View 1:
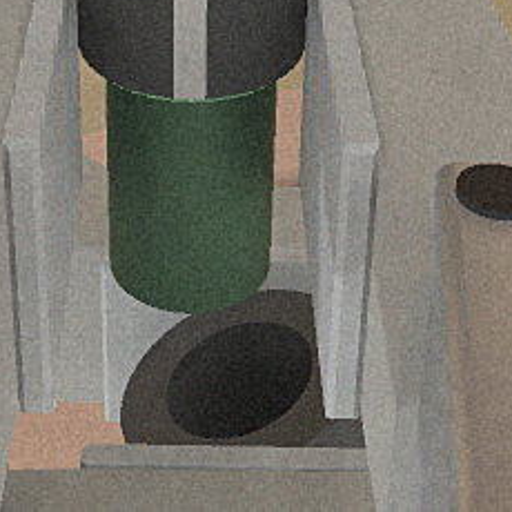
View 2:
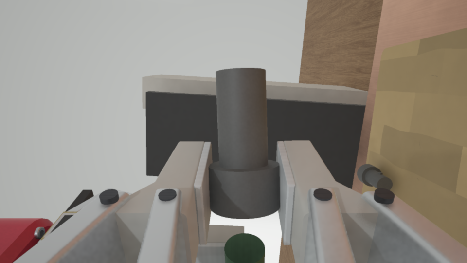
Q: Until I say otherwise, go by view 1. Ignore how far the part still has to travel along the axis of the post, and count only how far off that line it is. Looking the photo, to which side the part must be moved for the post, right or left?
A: Left
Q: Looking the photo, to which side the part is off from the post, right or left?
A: Right
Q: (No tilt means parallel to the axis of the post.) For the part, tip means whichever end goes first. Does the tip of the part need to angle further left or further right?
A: Further right
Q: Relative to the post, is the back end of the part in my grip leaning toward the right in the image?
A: Yes
